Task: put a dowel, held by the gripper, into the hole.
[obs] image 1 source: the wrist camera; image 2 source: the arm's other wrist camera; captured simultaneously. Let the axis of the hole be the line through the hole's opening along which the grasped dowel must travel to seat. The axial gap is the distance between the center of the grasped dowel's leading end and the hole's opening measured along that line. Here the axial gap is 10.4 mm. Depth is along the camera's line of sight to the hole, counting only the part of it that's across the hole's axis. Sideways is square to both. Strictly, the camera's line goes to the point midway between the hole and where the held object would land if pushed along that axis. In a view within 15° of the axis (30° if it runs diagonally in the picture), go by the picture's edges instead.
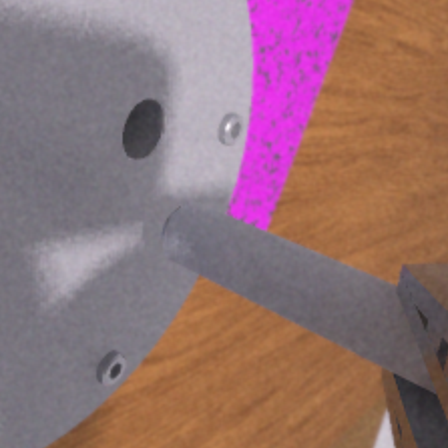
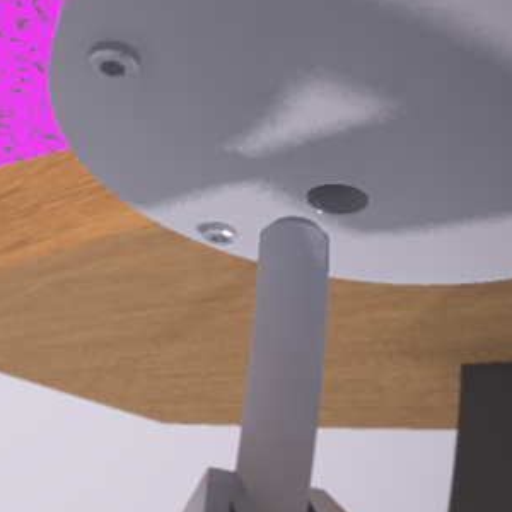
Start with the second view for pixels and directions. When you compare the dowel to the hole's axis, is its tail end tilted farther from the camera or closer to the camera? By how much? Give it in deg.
0.8 degrees closer
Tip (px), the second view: (295, 226)
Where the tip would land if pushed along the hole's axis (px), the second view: (297, 161)
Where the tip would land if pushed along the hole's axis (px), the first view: (125, 205)
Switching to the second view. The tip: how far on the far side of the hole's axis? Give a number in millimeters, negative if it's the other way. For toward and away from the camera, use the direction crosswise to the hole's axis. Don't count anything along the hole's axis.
-11.2
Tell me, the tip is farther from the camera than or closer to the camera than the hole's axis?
Closer
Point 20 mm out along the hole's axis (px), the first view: (250, 166)
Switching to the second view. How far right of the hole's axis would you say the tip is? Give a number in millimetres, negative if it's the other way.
-6.2
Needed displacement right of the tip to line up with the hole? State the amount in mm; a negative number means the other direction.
6.2
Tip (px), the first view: (175, 227)
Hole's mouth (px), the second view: (337, 200)
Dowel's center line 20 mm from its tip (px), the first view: (288, 279)
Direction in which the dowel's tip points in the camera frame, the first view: [-0.73, -0.30, 0.61]
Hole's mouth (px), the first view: (145, 130)
